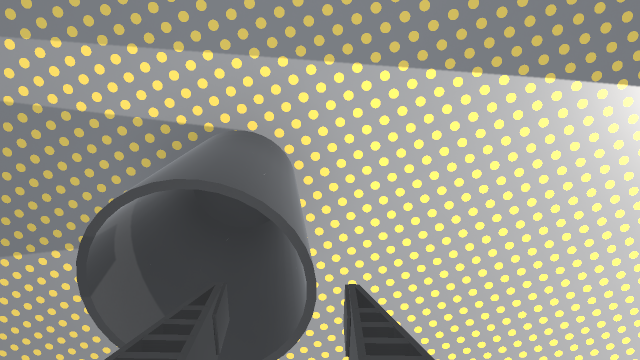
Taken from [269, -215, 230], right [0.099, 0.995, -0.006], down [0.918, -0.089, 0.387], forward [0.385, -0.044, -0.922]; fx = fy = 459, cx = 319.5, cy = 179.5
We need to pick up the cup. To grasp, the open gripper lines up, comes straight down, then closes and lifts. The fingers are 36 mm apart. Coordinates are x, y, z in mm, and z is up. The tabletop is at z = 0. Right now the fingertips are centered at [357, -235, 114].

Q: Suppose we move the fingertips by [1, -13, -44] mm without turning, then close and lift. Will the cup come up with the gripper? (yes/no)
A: no

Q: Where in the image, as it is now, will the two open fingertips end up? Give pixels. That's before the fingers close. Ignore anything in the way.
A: [216, 235] and [306, 237]
